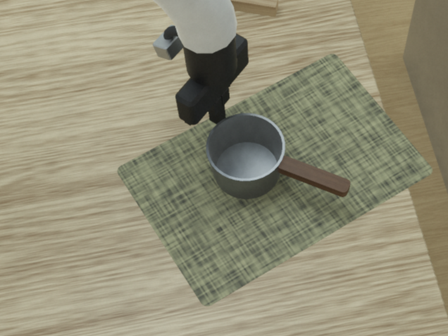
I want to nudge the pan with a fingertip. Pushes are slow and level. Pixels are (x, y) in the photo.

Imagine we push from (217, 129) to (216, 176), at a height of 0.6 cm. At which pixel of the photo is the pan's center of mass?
(250, 162)

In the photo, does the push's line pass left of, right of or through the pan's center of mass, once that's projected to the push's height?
Left of it

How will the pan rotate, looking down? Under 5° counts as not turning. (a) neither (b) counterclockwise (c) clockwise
b
